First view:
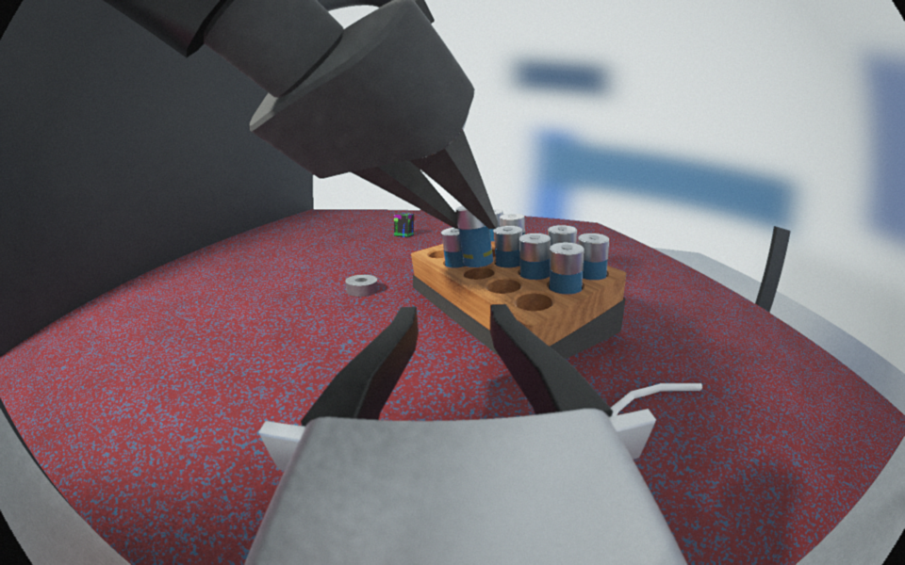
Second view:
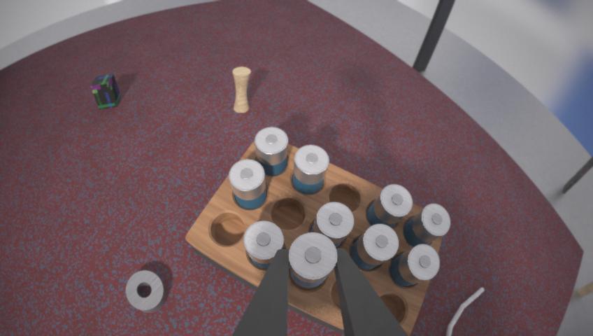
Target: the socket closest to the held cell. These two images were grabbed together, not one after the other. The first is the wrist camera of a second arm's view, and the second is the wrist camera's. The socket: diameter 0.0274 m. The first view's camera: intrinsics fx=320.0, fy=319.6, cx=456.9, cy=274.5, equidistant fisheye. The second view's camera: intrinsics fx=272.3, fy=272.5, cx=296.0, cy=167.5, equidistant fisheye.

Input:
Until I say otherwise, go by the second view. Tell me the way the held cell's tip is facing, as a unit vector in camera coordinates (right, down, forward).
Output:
[0.00, 0.51, 0.86]

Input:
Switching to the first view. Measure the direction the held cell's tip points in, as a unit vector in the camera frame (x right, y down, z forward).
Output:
[0.15, 0.92, 0.37]

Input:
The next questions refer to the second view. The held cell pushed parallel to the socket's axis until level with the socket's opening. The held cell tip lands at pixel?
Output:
[307, 271]

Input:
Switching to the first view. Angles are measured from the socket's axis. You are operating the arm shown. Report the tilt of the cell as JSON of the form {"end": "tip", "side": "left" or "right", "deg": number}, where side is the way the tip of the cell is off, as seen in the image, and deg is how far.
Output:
{"end": "tip", "side": "right", "deg": 3}

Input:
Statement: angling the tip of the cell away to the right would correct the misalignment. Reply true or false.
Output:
false

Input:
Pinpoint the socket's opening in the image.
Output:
[479, 272]

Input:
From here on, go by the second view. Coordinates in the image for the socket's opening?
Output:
[307, 272]

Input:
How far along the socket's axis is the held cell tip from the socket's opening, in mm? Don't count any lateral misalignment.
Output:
9 mm

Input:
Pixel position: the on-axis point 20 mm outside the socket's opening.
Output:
[310, 268]

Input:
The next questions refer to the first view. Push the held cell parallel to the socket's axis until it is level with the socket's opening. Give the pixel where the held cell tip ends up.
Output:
[479, 271]

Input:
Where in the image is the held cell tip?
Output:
[478, 262]

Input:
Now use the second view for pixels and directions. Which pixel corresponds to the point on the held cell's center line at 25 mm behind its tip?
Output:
[310, 263]

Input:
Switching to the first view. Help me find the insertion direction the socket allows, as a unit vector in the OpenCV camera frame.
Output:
[0.10, 0.91, 0.40]

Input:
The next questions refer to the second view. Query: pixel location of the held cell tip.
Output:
[308, 270]
